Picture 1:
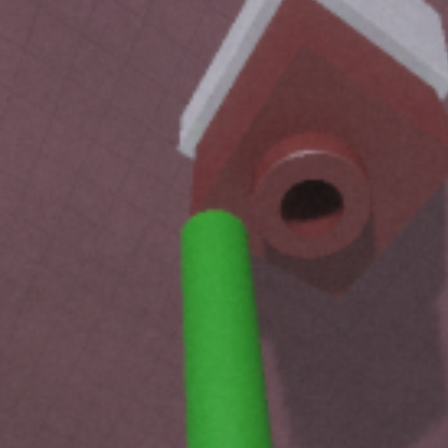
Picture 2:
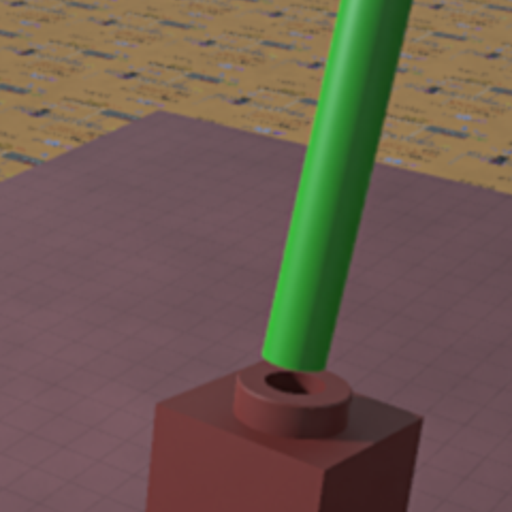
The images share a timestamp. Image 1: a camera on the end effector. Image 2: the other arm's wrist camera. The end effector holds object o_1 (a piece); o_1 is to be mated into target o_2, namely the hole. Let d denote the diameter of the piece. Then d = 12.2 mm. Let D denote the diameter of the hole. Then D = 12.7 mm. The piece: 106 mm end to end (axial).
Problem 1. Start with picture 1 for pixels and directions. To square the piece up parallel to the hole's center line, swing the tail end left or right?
left
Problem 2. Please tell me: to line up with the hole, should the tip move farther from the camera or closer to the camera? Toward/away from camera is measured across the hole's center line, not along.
farther
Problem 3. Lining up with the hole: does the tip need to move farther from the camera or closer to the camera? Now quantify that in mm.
2 mm farther
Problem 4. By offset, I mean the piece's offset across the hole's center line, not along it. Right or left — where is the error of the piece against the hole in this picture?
Left
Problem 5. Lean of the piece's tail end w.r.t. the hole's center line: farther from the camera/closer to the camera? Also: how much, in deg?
5 degrees farther
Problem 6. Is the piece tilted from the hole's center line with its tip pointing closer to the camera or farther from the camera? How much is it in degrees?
5 degrees closer
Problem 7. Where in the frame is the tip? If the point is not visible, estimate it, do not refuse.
[214, 238]
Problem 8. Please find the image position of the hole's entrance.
[312, 208]
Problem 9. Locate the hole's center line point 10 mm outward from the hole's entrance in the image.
[315, 238]
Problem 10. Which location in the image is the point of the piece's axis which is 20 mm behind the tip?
[220, 317]
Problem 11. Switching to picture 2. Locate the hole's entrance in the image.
[295, 382]
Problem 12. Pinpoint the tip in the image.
[294, 360]
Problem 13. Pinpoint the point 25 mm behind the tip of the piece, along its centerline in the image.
[323, 232]
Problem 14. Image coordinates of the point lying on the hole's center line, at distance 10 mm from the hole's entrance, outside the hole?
[301, 336]
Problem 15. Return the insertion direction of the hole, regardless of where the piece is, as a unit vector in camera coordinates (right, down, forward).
[-0.11, 0.91, 0.40]
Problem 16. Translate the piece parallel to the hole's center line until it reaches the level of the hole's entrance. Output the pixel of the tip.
[286, 417]
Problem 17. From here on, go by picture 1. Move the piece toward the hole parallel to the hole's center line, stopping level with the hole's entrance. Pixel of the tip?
[215, 203]
